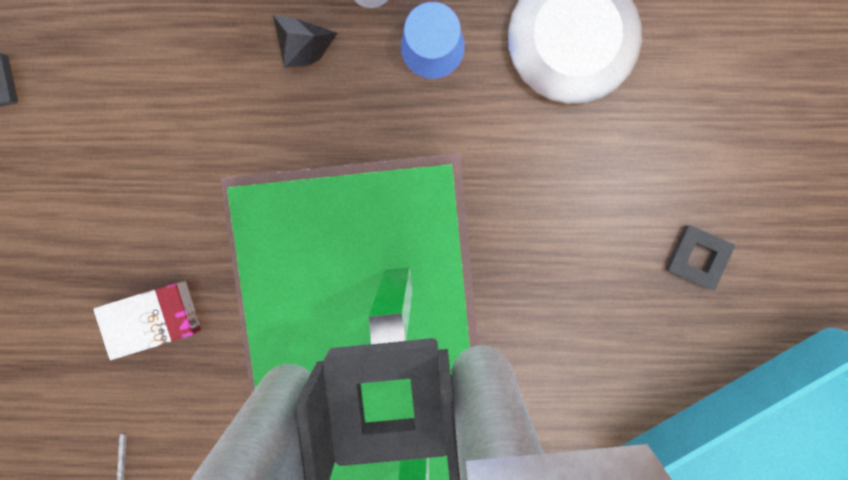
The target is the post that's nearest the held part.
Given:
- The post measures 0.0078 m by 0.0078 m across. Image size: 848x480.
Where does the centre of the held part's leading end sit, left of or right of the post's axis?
right
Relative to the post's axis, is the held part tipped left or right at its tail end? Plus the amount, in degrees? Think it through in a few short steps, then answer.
Leading end at [388, 395]
10 mm back along its center line: [385, 413]
If it were straight, that would be at [385, 413]
The difference has a component of 0.0 px left
At about 5.06 px/mm, that's 0.0 / 5.06 = 0.0 mm
Its tail end leans asin(0.0 / 10) = 0° that way
Final answer: 0 deg
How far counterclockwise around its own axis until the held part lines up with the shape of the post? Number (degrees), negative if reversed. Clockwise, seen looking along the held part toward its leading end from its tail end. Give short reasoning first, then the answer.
Across its leading end, its midline runs from [333, 400] to [442, 390]
Matched to the post, that would run from [333, 400] to [442, 390]
So it's rolled about 0°
Final answer: 0
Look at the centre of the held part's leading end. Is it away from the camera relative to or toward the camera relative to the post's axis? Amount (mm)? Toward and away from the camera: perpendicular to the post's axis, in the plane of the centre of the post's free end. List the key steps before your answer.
Leading end at [388, 395], post at [387, 331]
Gap along the axis ≈ 15.1 mm
Pushed straight on, it lands at [391, 372]
Its miss has a component of 39.7 px away from the camera
Scale that way ≈ 4.18 px/mm
Offset = 39.7 / 4.18 = 9.5 mm
Final answer: 9.5 mm away
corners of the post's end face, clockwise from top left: [368, 316], [402, 313], [405, 345], [372, 349]
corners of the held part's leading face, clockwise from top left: [327, 347], [437, 337], [448, 442], [340, 452]
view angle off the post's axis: 15 deg
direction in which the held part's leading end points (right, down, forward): [0.01, -0.13, 0.99]
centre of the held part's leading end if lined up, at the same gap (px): [382, 350]
